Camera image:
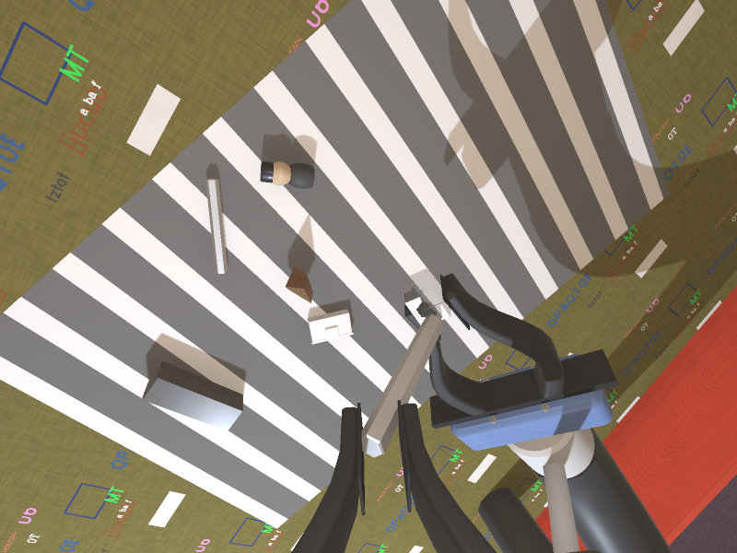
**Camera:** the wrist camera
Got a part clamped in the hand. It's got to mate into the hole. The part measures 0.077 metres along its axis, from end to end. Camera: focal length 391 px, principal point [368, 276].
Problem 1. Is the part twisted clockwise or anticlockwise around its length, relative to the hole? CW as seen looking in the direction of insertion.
clockwise

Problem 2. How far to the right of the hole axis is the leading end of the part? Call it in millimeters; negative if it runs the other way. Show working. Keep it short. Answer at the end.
Tip at [434, 322], hole at [427, 310]
Gap along the axis ≈ 1.4 mm
Pushed straight in, it lands at [434, 320]
Its miss has a component of 7.7 px to the right
Scale that way ≈ 2.13 px/mm
Offset = 7.7 / 2.13 = 3.6 mm
So: 3.6

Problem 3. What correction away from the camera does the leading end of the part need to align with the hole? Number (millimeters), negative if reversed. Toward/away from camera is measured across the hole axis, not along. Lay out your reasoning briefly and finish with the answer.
Tip at [434, 322], hole at [427, 310]
Gap along the axis ≈ 1.4 mm
Pushed straight in, it lands at [434, 320]
Its miss has a component of 9.4 px further from the camera
Scale that way ≈ 1.63 px/mm
Offset = 9.4 / 1.63 = 5.8 mm
So: -5.8

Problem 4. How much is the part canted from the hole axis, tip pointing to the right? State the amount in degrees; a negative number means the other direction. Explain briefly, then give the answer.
Tip at [434, 322]
50 mm back along its center line: [398, 391]
If it were straight, that would be at [428, 409]
The difference has a component of 31.0 px to the left
At about 2.72 px/mm, that's 31.0 / 2.72 = 11.4 mm
Its back end leans asin(11.4 / 50) = 13° that way, so its tip points to the right
So: 13

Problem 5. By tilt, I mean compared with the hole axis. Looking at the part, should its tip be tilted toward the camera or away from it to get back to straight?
toward

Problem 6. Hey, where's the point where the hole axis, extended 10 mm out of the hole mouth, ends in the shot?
[426, 323]

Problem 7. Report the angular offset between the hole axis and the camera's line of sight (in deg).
39

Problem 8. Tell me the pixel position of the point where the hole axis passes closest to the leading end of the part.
[427, 311]
